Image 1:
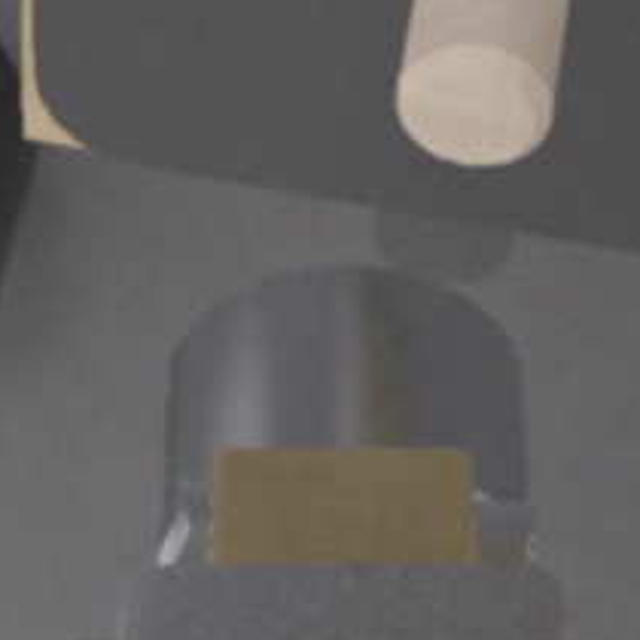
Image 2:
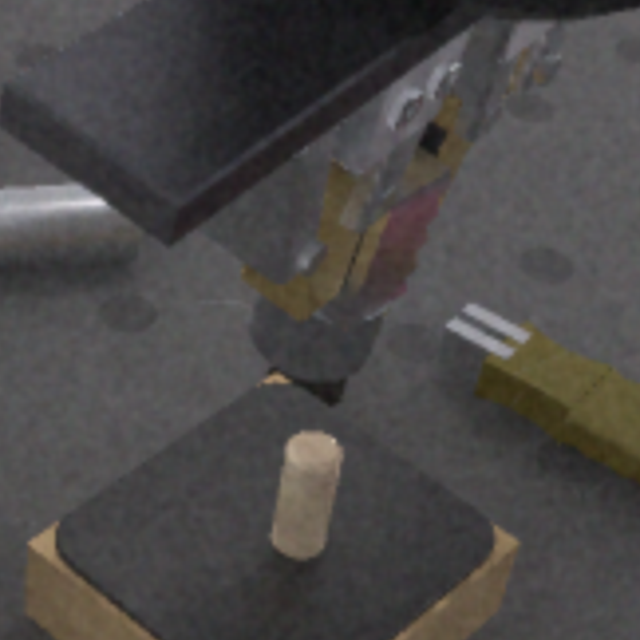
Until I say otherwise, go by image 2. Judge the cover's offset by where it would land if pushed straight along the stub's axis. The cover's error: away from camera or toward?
Away from the camera.

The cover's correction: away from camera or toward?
Toward the camera.

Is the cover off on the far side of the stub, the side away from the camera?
Yes

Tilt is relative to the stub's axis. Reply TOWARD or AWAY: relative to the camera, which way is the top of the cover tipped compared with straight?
TOWARD

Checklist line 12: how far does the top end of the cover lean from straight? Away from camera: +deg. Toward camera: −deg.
-3°

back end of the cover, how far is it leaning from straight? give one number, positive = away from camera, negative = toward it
-3°

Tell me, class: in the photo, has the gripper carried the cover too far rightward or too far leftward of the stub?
It has carried it too far leftward.

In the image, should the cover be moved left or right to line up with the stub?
Right

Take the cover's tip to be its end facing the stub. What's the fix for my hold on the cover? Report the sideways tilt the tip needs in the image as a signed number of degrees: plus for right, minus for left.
7°
